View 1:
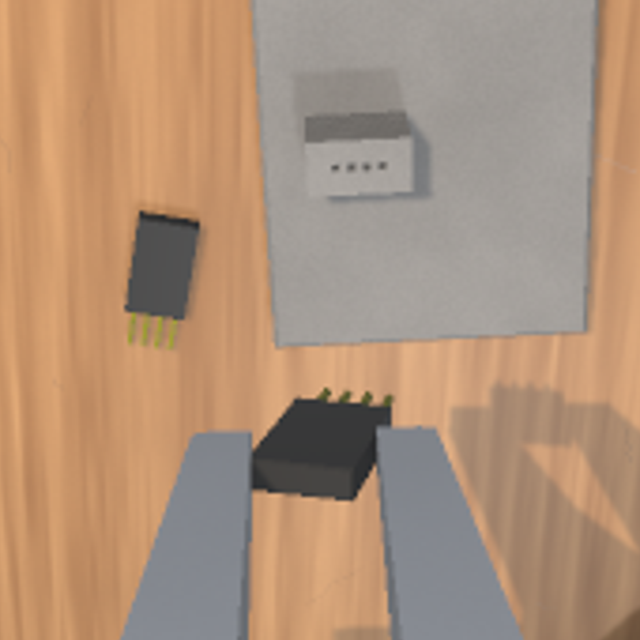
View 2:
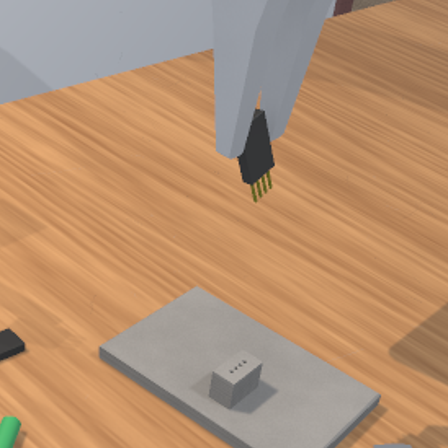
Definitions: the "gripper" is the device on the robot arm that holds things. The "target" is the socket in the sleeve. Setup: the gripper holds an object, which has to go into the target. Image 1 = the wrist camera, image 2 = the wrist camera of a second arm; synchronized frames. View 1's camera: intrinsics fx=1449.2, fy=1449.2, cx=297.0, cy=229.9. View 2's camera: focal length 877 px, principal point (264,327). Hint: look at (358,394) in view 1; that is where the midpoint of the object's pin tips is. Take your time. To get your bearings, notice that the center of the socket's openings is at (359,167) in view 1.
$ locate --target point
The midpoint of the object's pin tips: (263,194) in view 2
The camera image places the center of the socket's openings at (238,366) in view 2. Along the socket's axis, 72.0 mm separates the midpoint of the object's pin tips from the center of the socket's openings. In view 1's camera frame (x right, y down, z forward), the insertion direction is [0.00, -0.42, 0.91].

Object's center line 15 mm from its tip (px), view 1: (327,439)
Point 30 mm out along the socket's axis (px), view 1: (368,246)
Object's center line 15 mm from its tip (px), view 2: (254,153)
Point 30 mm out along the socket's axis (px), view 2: (250,300)
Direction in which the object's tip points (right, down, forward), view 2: [0.17, 0.71, 0.68]
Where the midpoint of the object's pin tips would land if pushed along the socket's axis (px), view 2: (231,369)
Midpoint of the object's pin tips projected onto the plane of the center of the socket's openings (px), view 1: (339,164)
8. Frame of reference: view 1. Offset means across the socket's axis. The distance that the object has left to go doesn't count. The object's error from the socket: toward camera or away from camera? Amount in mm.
Toward camera, 1.0 mm.
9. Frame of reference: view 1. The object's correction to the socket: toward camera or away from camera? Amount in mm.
Away from camera, 1.0 mm.
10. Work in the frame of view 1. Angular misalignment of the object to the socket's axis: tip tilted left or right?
Right
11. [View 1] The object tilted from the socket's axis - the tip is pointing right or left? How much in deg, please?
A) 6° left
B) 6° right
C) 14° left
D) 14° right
D
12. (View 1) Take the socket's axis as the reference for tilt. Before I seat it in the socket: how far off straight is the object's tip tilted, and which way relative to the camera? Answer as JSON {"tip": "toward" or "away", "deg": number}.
{"tip": "away", "deg": 13}
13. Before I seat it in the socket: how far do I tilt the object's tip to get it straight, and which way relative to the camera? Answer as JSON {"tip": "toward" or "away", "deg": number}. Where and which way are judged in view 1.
{"tip": "toward", "deg": 13}
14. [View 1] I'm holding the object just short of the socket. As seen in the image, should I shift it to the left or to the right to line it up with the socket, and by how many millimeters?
To the right, 3.1 mm
